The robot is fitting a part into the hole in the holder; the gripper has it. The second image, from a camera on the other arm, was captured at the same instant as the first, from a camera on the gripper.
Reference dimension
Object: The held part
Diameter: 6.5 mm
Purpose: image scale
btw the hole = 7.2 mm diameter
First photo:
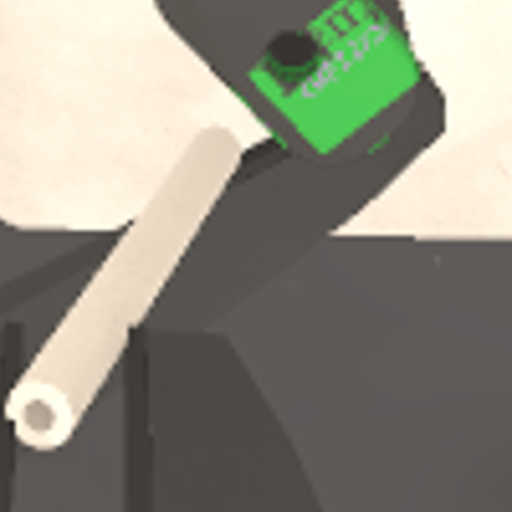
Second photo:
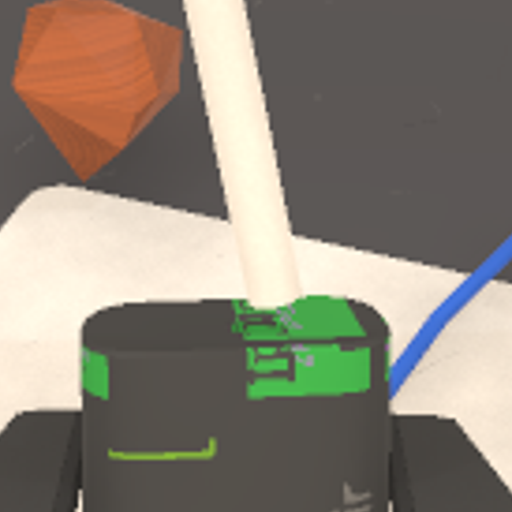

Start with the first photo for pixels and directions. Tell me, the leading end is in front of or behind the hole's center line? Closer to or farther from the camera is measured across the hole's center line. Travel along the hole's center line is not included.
behind
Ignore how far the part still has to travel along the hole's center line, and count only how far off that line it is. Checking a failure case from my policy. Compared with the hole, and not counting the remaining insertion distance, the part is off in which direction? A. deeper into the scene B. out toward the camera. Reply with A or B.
A
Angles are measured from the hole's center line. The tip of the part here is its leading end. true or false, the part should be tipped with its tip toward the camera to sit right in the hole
true
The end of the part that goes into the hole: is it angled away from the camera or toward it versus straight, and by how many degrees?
Away from the camera, 5.7°
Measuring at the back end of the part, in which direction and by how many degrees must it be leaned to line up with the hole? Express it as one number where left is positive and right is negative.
-12.0°
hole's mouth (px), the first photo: (293, 59)
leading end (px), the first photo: (216, 150)
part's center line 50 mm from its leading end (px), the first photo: (108, 312)
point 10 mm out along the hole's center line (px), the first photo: (295, 90)
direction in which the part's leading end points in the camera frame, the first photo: [0.27, -0.18, 0.95]
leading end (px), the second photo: (275, 295)
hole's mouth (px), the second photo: (258, 324)
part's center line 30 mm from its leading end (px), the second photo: (224, 51)
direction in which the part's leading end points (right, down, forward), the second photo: [0.19, 0.95, 0.25]
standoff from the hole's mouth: 8 mm
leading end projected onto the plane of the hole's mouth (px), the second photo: (274, 361)
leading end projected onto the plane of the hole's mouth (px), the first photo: (217, 124)
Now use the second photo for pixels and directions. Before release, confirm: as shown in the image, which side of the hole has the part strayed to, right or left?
Right
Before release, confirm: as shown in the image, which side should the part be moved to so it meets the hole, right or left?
Left
